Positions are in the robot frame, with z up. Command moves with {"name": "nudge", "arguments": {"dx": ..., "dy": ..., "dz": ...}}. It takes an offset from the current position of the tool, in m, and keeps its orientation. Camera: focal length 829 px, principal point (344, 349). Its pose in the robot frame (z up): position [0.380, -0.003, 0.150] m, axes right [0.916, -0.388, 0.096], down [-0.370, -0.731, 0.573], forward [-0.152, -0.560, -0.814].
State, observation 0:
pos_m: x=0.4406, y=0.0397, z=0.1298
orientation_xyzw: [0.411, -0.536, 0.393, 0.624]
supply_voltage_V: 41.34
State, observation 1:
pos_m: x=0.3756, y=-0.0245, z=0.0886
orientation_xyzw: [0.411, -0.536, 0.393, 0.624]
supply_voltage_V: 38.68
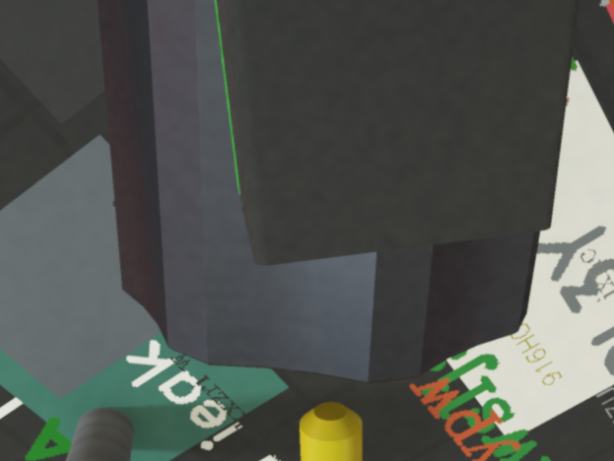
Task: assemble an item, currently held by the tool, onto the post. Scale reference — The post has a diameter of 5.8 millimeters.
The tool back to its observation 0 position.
{"name": "nudge", "arguments": {"dx": 0.0650, "dy": 0.0642, "dz": 0.0412}}
